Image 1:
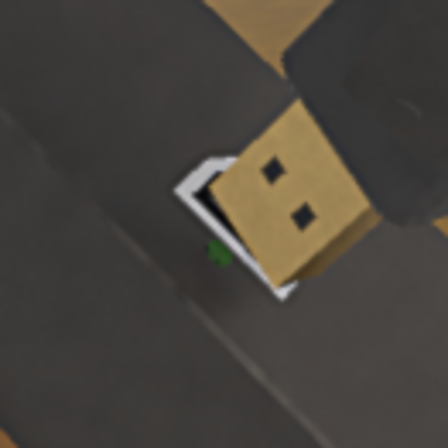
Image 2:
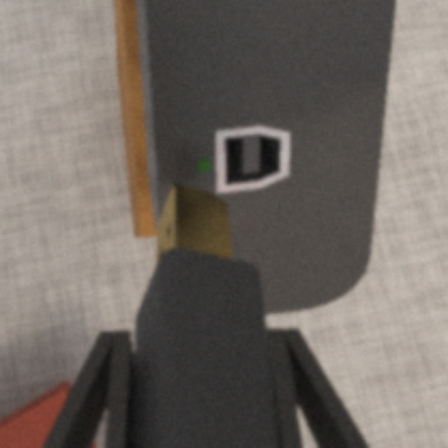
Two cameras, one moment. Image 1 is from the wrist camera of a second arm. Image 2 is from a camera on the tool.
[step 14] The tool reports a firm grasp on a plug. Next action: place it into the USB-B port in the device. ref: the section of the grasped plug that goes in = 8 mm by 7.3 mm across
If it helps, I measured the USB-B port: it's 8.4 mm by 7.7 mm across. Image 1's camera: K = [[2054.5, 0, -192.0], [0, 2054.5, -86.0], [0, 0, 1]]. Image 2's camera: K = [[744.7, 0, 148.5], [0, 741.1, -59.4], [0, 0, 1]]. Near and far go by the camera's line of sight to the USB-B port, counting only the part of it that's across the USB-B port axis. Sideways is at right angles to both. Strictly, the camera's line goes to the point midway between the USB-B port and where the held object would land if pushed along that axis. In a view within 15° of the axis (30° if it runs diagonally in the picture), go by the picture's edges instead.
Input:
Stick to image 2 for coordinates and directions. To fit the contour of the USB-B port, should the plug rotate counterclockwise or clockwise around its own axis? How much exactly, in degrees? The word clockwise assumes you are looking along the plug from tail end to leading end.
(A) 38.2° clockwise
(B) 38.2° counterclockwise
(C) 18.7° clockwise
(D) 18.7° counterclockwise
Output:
D
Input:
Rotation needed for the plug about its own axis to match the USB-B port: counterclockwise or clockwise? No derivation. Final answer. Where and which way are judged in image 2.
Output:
Counterclockwise
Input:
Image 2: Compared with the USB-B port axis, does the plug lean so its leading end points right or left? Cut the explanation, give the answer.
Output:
Right
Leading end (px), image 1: [275, 228]
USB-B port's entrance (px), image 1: [253, 217]
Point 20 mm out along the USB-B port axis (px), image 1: [434, 43]
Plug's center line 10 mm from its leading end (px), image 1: [364, 146]
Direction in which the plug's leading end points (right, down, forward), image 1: [-0.41, 0.62, 0.67]
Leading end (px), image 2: [193, 211]
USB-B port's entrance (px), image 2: [252, 158]
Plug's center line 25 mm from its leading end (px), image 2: [200, 409]
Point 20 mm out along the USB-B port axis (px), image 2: [295, 282]
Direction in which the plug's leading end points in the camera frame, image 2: [0.03, -0.43, 0.90]
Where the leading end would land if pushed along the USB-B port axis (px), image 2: [185, 174]
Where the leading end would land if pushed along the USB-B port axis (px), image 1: [216, 284]
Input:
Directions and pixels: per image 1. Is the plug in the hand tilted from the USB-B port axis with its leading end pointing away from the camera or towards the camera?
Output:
Away
